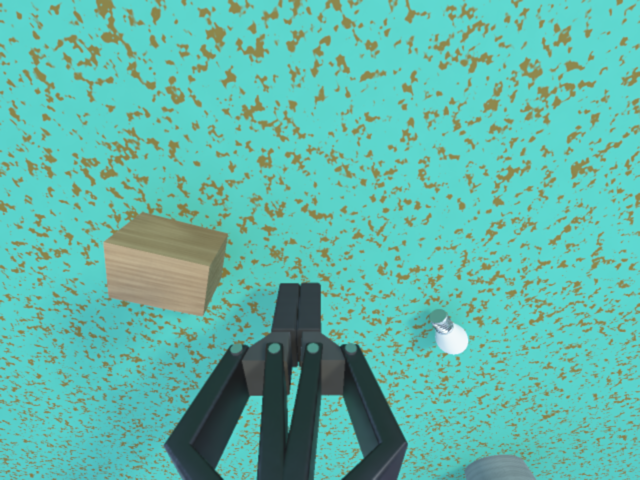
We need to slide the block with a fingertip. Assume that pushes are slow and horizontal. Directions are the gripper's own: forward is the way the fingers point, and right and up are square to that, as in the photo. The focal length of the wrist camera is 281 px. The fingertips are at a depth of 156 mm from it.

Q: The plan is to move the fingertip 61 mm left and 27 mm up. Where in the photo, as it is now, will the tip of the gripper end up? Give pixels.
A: (179, 261)

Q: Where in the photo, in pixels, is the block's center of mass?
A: (172, 263)

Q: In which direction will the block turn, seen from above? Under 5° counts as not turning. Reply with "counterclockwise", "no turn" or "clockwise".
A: counterclockwise

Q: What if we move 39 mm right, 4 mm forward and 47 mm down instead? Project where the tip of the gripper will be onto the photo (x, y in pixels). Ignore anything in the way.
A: (363, 351)

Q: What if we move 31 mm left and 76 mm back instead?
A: (190, 466)

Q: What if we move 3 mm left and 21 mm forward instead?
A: (298, 278)

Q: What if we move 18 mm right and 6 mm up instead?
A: (333, 292)
